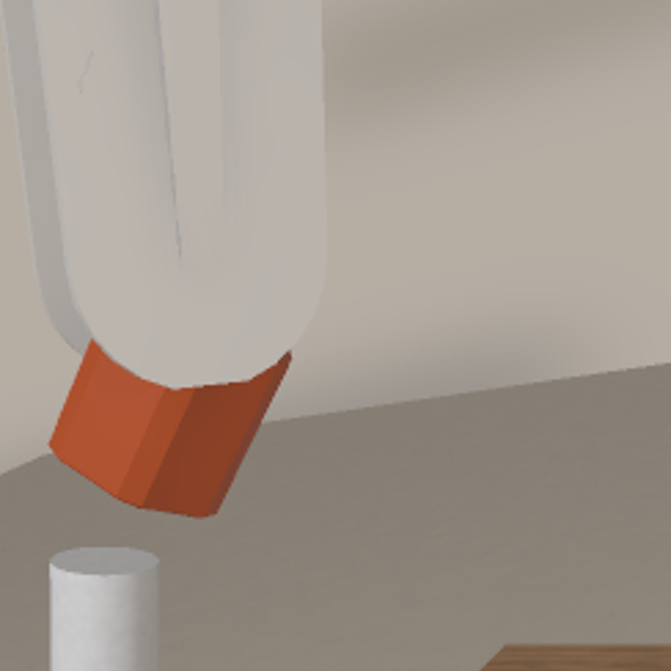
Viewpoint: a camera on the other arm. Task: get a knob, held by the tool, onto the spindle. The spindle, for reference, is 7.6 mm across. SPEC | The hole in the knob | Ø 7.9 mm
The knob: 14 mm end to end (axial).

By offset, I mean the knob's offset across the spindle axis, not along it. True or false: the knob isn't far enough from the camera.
False
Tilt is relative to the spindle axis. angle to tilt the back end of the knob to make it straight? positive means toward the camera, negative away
-11°
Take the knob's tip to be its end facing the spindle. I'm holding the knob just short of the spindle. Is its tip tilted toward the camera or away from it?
Away from the camera.
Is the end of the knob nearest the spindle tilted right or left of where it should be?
left
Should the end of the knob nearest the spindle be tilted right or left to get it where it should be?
right
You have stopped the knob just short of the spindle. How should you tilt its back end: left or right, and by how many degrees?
Left, 22°
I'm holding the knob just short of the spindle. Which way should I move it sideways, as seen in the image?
Left.
